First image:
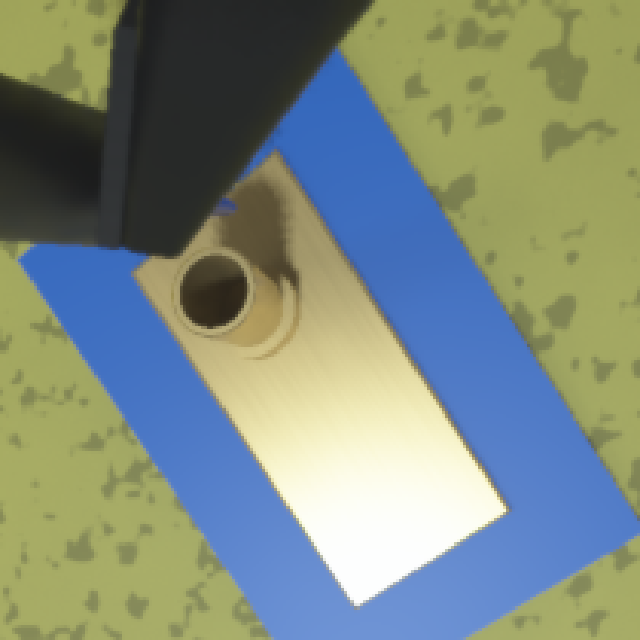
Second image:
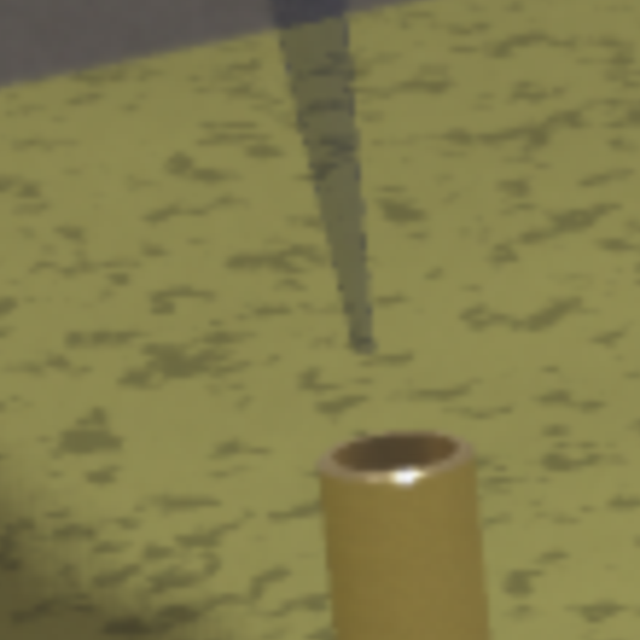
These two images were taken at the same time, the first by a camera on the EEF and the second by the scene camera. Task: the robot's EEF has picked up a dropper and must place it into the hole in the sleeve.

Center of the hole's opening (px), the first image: (213, 291)
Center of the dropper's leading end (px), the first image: (229, 208)
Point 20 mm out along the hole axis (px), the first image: (194, 281)
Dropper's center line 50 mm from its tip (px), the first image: (129, 188)
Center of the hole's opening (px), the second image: (395, 452)
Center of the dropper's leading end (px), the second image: (364, 351)
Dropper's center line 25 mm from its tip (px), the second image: (319, 75)
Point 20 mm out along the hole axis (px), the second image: (373, 220)
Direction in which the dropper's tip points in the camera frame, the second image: [0.13, 0.90, 0.42]
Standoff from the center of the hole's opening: 6 mm
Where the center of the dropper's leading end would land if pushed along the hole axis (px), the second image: (370, 416)
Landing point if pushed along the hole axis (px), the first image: (234, 213)
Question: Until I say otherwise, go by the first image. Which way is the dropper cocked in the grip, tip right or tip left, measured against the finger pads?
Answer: Right
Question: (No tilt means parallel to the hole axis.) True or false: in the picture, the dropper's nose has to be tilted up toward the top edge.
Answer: False
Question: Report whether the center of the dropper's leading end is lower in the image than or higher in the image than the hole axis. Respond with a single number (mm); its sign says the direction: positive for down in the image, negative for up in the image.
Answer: -11
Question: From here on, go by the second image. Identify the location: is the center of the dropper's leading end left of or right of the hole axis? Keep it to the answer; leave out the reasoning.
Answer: Left
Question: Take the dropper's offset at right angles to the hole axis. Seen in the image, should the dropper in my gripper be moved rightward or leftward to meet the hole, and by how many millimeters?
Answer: Rightward, 2 mm
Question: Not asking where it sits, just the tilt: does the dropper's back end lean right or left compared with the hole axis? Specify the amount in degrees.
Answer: Left, 3 deg
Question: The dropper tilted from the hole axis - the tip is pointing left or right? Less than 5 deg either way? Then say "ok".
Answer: ok
